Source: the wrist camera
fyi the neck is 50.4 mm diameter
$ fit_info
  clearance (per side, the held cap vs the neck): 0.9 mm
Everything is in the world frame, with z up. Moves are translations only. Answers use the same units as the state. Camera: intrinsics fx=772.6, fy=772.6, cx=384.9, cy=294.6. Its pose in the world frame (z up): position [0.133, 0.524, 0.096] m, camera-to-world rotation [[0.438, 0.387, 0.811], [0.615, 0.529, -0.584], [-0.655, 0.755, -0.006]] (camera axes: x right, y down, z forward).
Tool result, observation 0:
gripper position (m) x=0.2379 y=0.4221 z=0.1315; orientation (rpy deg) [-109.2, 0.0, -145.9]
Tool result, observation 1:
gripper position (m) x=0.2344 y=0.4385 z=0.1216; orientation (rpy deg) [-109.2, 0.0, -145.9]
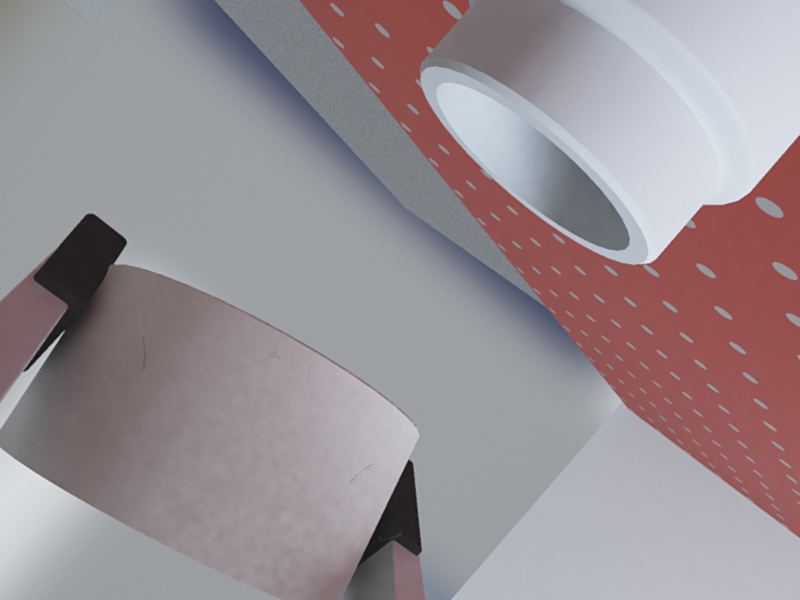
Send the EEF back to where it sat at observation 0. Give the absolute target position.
x=0.2379 y=0.4221 z=0.1315
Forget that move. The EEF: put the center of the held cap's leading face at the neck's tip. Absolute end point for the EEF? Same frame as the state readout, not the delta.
x=0.2466 y=0.4451 z=0.0695
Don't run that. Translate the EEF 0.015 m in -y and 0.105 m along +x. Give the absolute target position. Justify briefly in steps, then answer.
Now at x=0.2344 y=0.4385 z=0.1216
Move by x=0.1050 y=-0.0150 z=0.0000
x: 0.2344 + 0.1050 = 0.3394
y: 0.4385 - 0.0150 = 0.4235
z: 0.1216 + 0.0000 = 0.1216
Final answer: x=0.3394 y=0.4235 z=0.1216
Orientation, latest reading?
[-109.2, 0.0, -145.9]
